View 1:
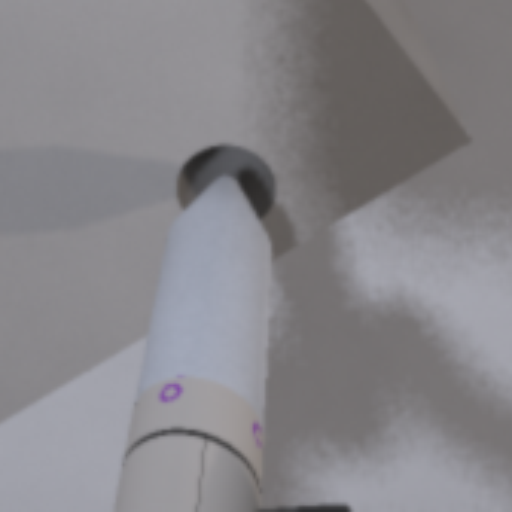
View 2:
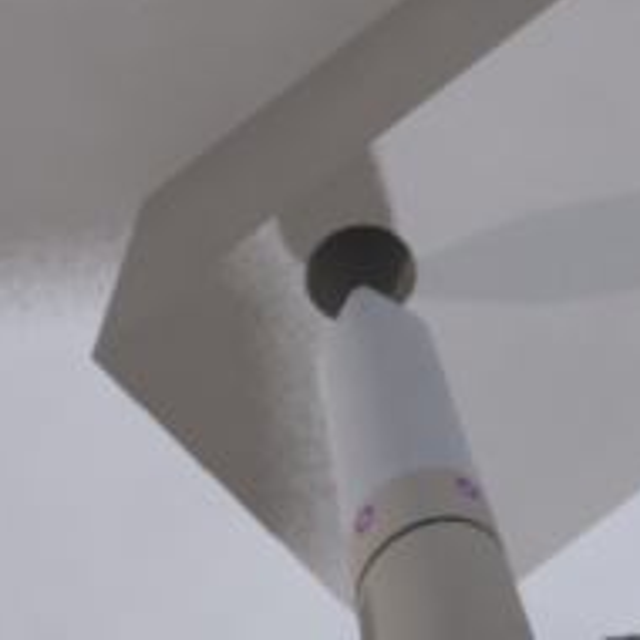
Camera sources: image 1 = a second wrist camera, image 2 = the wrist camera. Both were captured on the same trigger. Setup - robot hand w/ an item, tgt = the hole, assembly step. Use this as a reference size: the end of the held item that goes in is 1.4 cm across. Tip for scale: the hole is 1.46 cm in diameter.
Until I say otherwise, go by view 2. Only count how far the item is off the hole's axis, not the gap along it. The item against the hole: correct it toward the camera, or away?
toward the camera
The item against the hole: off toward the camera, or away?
away
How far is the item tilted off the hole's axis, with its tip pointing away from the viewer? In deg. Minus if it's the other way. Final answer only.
2
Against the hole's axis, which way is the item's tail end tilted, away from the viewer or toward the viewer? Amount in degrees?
Toward, 2°
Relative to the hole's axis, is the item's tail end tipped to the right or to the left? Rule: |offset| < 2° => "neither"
Right
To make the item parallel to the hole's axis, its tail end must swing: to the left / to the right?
Left
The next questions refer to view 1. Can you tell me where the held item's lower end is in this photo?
(226, 186)
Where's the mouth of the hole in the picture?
(226, 189)
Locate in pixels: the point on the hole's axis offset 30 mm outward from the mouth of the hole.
(236, 352)
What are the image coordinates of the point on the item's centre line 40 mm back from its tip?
(196, 434)
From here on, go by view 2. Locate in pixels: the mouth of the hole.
(361, 275)
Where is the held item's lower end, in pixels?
(362, 299)
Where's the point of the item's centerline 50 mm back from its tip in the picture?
(443, 627)
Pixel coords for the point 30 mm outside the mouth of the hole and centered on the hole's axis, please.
(366, 443)
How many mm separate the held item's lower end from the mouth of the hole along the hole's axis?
2 mm
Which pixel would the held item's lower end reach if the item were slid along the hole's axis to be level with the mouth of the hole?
(361, 289)
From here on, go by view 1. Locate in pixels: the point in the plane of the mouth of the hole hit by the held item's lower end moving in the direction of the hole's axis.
(225, 176)
